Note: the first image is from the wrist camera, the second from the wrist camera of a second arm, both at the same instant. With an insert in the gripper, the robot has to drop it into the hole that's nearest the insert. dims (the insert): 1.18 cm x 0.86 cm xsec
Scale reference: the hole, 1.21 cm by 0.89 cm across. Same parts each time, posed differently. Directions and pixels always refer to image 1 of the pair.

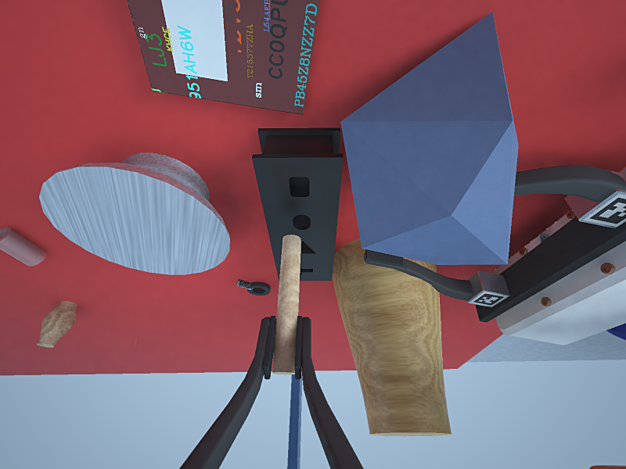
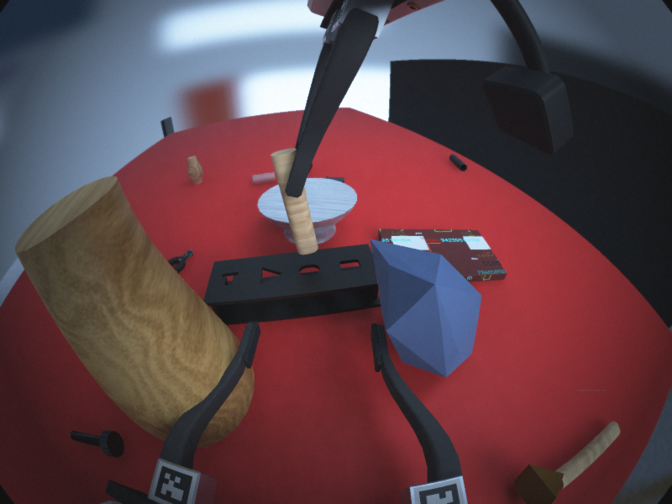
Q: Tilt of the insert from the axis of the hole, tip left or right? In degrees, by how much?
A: 0°
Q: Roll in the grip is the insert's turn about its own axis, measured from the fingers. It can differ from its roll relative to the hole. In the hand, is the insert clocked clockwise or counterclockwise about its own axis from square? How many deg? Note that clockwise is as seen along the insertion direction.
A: 0°
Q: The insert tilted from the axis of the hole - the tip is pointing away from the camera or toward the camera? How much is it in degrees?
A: toward, 7°

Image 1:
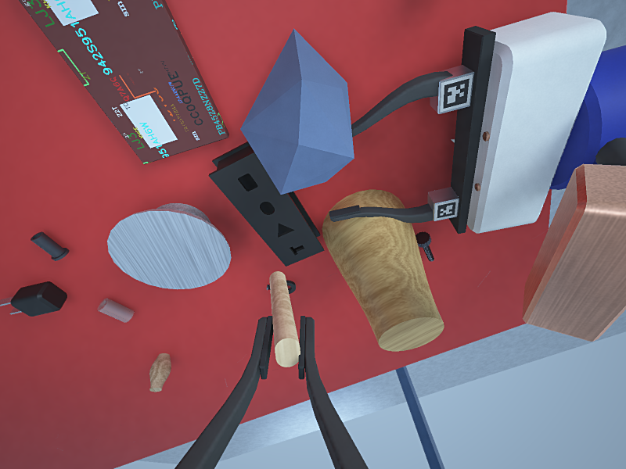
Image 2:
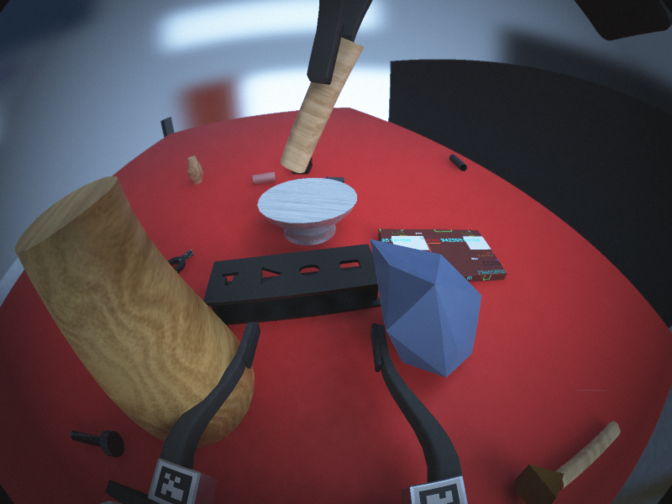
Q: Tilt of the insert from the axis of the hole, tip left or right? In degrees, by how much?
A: left, 1°
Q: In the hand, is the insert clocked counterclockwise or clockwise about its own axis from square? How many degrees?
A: counterclockwise, 5°
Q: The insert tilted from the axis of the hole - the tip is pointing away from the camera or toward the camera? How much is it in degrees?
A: away, 26°

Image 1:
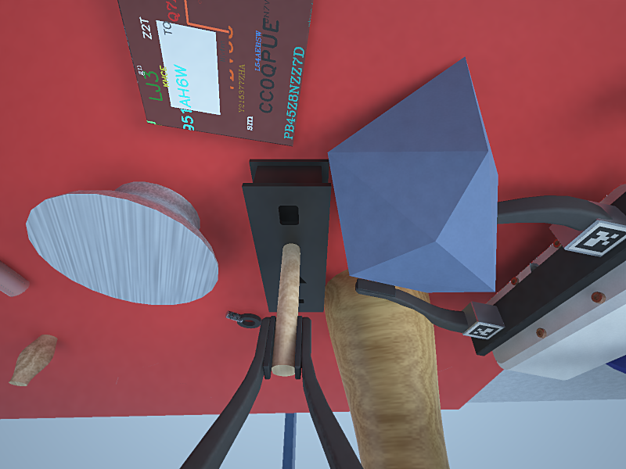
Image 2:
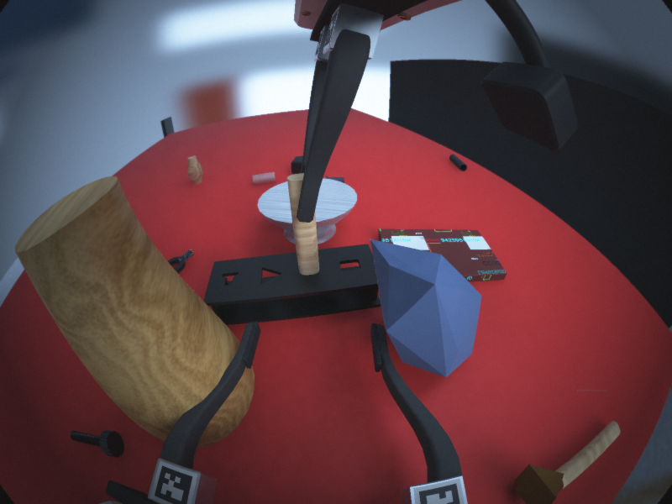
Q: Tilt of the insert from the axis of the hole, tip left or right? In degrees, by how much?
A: 0°
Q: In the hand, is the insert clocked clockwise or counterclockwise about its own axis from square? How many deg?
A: 0°
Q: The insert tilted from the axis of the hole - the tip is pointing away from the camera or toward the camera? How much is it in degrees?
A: 0°

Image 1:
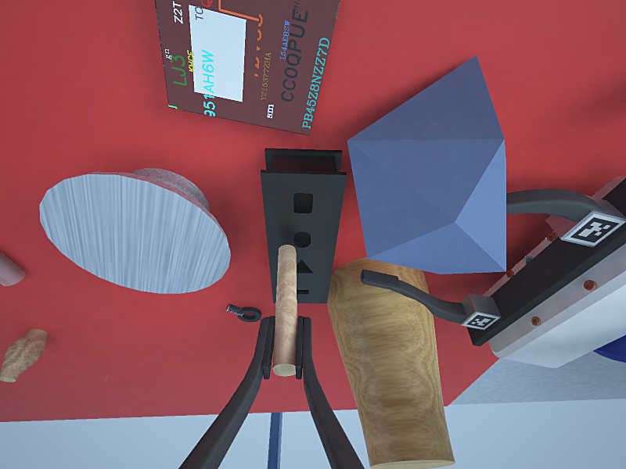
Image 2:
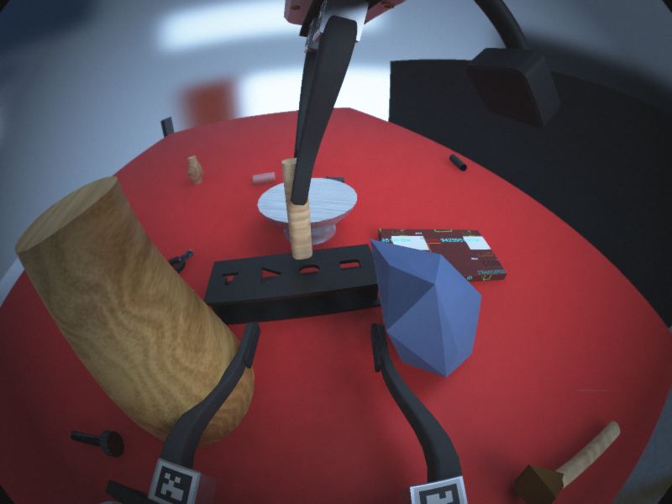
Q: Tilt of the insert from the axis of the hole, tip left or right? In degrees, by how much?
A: left, 1°
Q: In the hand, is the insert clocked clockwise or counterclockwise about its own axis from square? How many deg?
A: counterclockwise, 3°
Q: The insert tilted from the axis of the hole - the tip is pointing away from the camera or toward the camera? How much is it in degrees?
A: away, 1°

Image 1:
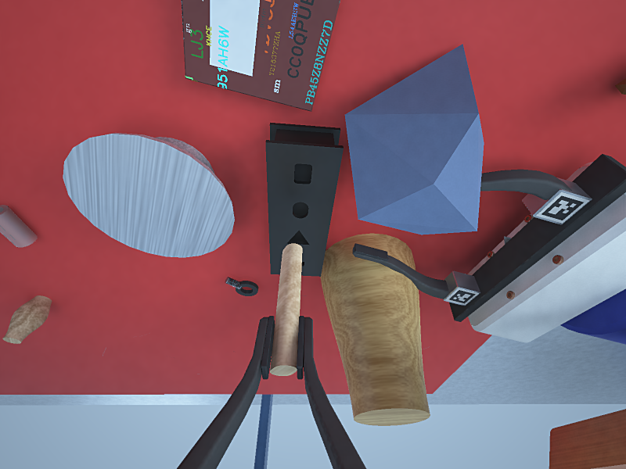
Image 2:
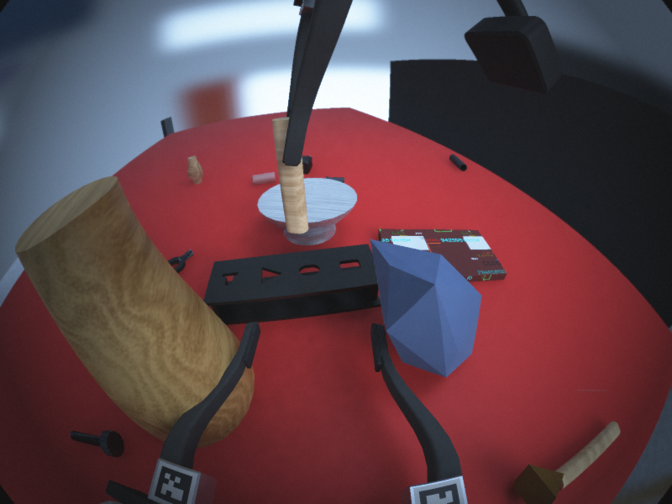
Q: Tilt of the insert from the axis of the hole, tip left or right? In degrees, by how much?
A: 0°
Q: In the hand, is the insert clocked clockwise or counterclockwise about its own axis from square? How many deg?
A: clockwise, 29°
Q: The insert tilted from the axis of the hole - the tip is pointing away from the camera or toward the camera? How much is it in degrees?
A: toward, 1°
